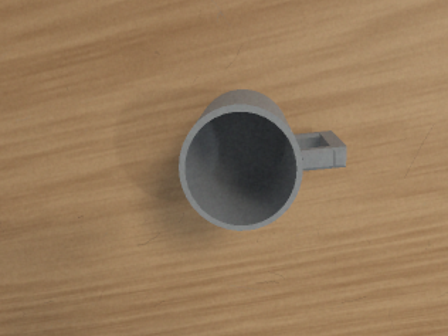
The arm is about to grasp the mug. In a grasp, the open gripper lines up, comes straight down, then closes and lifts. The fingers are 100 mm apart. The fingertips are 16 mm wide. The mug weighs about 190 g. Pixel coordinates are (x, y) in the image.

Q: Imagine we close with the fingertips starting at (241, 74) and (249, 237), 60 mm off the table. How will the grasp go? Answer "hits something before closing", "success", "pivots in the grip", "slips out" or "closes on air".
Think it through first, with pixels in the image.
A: Way in: clear.
The fingers overlap it by 25 mm from their tips.
Width at the pads: 70 mm
Once gripped, the pads press on it head-on.
Weight: about 190 g
Center of mass: (251, 152), 4 mm horizontally from the middle of where it's gripped
The pads can hold that.
Answer: success
